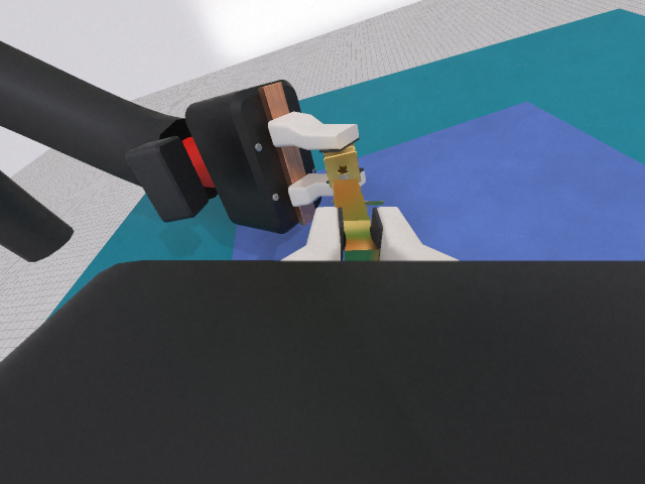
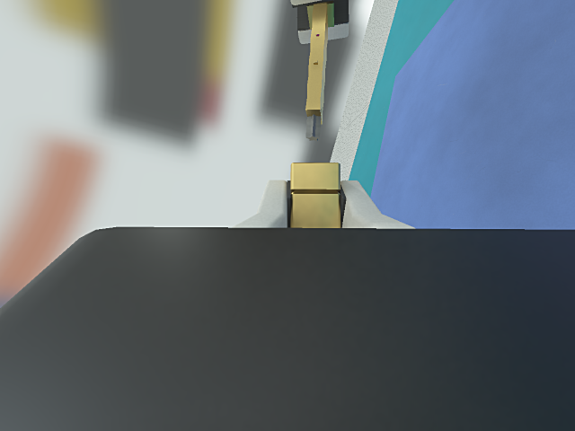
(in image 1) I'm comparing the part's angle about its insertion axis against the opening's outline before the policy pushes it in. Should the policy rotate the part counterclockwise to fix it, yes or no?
Yes.
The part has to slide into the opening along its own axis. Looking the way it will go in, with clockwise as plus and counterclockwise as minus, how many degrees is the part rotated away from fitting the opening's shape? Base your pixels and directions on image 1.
+11.7°
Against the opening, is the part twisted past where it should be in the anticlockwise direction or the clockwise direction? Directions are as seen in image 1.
clockwise
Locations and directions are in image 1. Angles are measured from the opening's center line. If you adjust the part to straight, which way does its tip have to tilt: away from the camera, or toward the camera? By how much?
Away from the camera, 3.7 degrees
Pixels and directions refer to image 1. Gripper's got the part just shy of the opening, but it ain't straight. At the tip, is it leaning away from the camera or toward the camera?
Toward
